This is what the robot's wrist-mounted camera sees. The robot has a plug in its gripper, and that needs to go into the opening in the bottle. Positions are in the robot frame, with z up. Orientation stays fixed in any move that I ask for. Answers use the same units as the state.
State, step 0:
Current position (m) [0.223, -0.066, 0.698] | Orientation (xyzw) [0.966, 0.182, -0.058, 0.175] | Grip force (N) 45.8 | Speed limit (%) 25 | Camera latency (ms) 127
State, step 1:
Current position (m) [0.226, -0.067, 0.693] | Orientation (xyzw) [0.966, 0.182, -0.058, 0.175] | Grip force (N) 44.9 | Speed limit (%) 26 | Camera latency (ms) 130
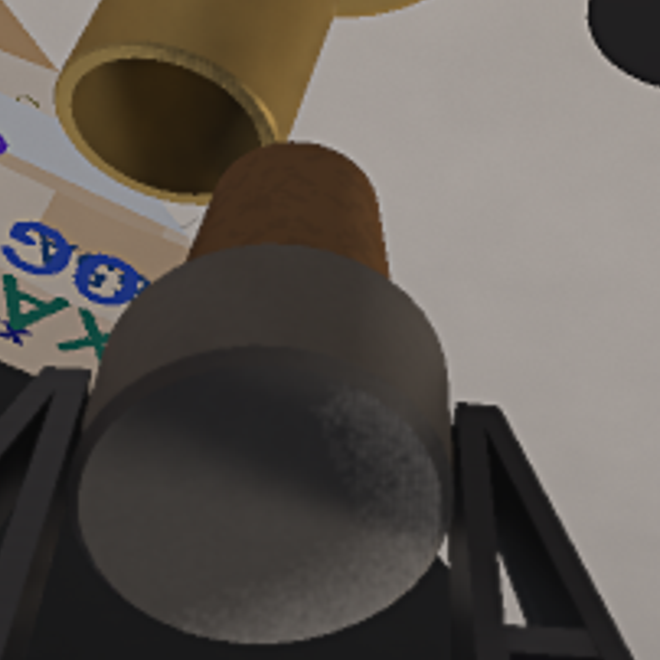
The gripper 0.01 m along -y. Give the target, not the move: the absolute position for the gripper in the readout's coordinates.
[0.226, -0.077, 0.693]
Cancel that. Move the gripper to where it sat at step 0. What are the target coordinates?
[0.223, -0.066, 0.698]
